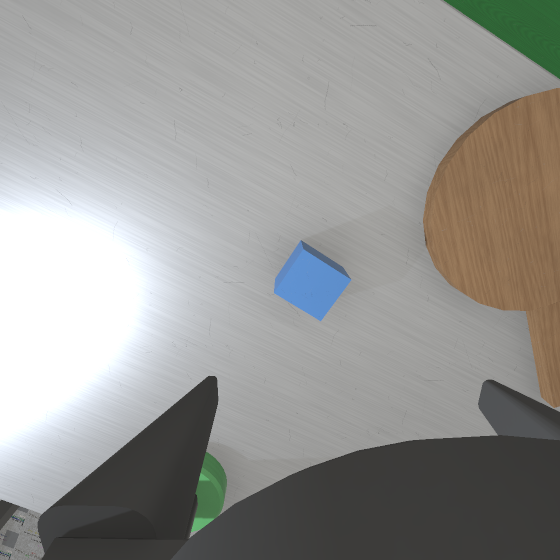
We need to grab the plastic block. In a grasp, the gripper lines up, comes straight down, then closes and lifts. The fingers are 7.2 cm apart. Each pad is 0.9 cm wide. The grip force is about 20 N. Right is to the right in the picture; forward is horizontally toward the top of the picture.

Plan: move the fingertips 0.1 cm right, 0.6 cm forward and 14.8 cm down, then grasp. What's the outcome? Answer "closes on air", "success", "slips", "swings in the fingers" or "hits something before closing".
slips

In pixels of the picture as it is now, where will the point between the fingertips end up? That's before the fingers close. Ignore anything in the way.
(310, 252)

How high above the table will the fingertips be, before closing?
1.5 cm

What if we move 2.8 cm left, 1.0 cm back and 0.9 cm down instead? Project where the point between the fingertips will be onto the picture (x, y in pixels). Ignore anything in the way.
(251, 399)

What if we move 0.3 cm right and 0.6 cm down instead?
(356, 379)

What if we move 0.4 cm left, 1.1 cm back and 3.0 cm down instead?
(321, 366)

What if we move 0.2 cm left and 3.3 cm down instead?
(326, 335)

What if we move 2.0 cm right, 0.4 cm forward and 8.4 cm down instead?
(356, 282)
